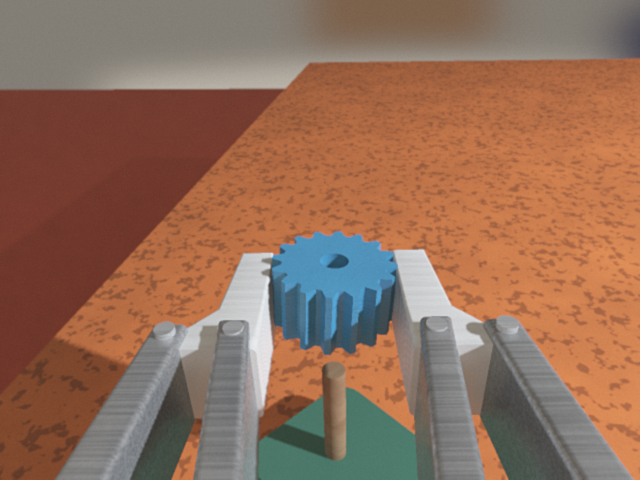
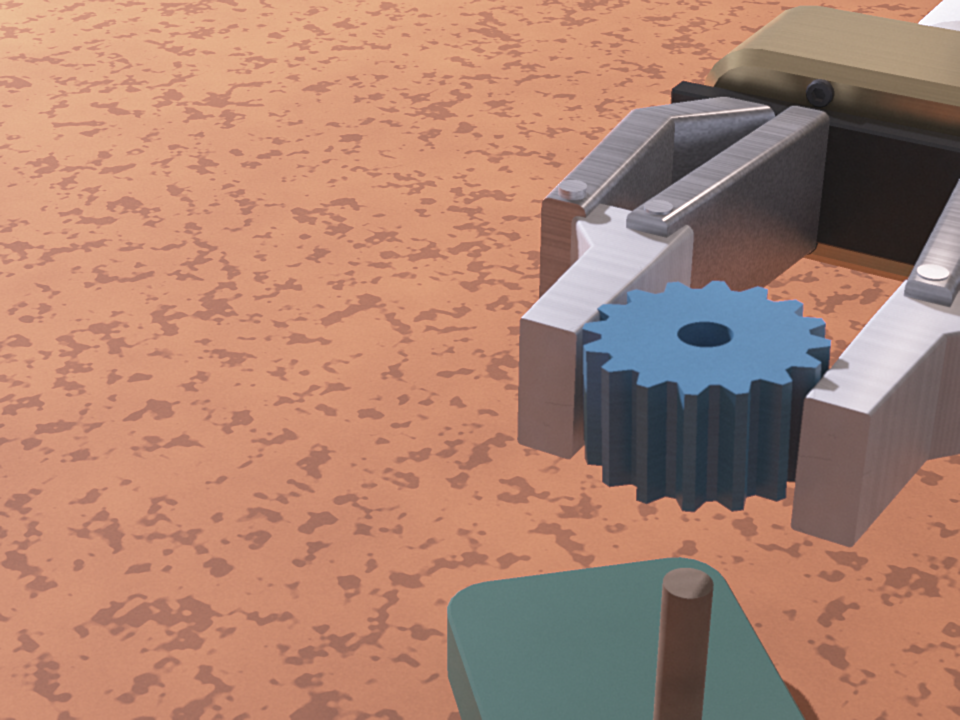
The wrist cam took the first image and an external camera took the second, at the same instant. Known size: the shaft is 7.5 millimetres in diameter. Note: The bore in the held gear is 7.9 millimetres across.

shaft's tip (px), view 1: (333, 369)
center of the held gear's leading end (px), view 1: (332, 314)
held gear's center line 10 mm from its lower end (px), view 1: (333, 285)
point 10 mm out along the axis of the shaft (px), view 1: (332, 345)
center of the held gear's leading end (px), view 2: (702, 447)
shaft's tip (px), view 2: (688, 582)
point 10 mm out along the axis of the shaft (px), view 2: (692, 527)
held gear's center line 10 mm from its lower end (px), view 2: (704, 386)
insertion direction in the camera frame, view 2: [-0.01, 0.87, 0.50]
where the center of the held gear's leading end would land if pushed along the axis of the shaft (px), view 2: (692, 577)
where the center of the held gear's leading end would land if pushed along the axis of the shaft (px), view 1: (333, 373)
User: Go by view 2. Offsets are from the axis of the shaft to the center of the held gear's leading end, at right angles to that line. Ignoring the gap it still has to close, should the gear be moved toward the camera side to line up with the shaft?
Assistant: Yes
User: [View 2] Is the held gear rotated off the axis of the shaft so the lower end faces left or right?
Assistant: right
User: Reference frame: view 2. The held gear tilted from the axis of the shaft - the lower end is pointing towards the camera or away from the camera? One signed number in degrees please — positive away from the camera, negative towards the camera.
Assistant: -1
